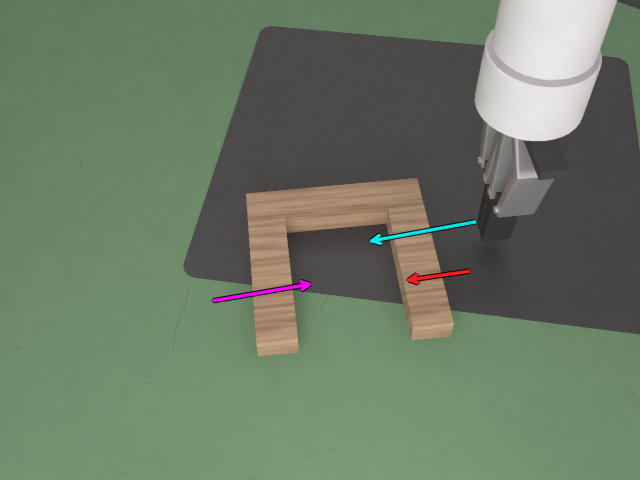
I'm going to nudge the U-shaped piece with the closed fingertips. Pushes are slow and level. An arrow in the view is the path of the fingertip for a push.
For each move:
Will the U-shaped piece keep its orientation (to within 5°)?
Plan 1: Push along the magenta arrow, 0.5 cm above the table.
No
